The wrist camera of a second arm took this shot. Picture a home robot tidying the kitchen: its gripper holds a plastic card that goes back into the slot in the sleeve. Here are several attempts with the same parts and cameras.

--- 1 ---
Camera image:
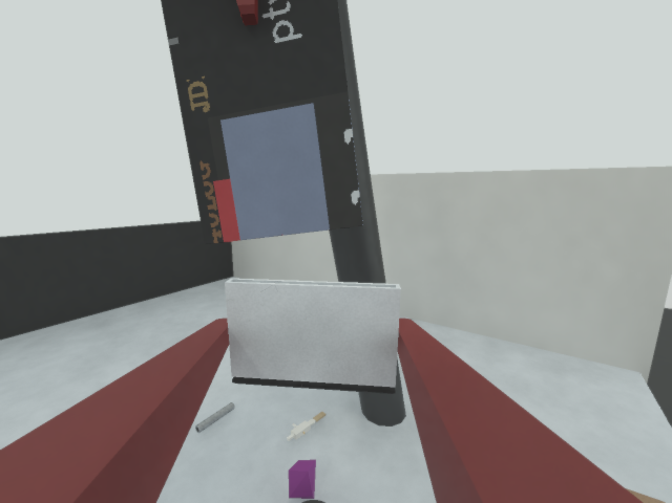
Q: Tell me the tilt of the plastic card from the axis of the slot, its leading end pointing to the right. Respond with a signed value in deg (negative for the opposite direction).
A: +7
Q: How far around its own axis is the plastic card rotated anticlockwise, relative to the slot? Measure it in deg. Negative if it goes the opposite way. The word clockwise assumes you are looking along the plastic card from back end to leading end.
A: -3
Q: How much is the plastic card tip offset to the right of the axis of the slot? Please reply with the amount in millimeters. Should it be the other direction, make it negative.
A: -9.8
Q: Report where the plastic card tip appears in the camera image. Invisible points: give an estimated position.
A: (280, 235)
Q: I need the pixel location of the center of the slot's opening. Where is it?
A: (311, 283)
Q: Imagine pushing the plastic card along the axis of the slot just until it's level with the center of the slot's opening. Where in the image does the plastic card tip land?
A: (282, 281)

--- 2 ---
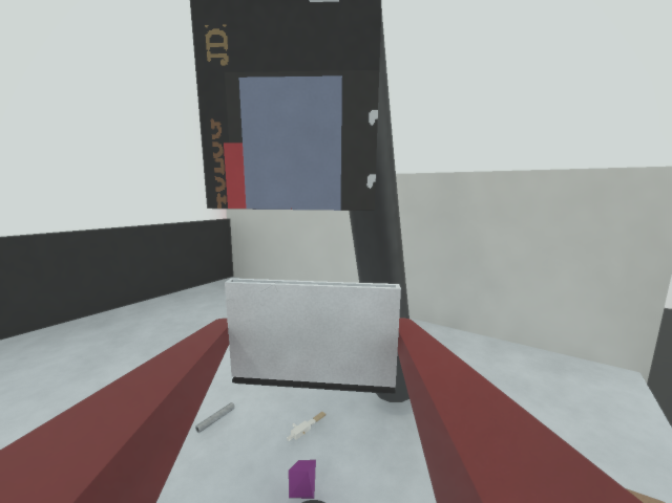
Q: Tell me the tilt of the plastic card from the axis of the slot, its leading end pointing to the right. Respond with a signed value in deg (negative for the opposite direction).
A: 0
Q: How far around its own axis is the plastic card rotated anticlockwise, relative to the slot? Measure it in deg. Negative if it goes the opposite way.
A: +2
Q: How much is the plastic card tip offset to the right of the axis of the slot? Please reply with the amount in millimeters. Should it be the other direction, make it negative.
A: -6.8
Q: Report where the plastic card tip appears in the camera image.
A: (289, 209)
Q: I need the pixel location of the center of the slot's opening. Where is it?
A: (311, 283)
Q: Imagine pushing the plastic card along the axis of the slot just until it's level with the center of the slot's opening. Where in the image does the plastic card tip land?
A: (291, 282)

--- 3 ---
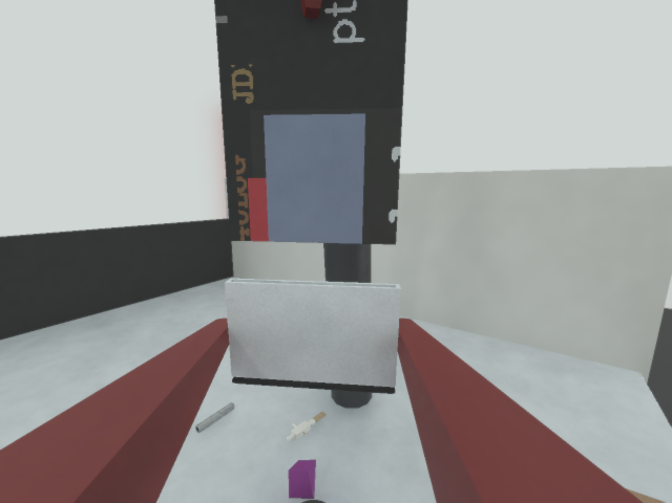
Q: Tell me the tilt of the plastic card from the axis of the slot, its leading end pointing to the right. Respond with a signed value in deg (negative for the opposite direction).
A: 0
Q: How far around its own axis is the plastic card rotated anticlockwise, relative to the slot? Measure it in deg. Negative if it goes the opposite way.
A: 0
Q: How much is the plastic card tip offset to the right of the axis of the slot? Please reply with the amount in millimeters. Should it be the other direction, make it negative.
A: 0.0
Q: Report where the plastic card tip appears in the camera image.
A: (311, 242)
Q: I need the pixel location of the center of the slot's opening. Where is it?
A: (311, 283)
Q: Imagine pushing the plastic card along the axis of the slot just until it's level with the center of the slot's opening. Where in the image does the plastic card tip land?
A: (311, 283)
